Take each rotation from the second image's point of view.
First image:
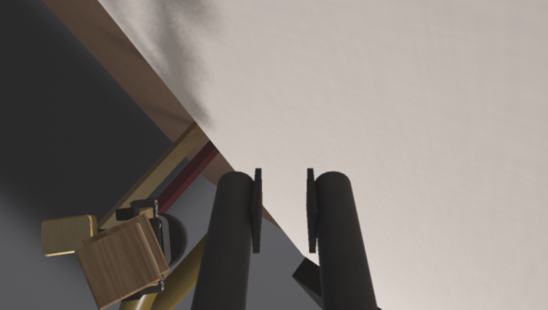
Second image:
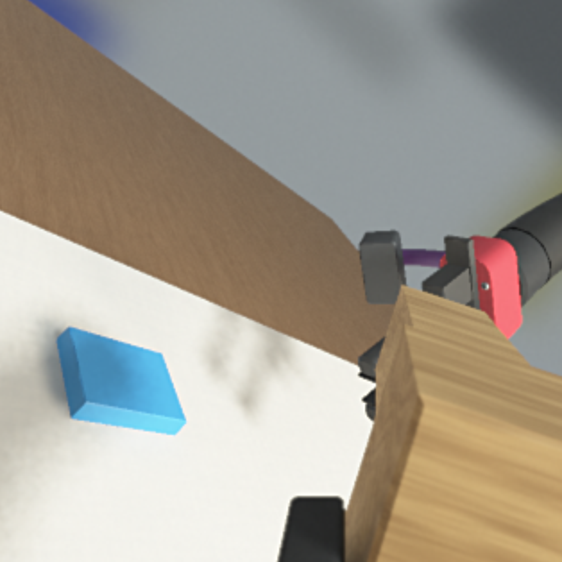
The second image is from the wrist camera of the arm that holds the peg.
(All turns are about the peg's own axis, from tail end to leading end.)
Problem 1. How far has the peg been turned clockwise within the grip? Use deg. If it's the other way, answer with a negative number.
18
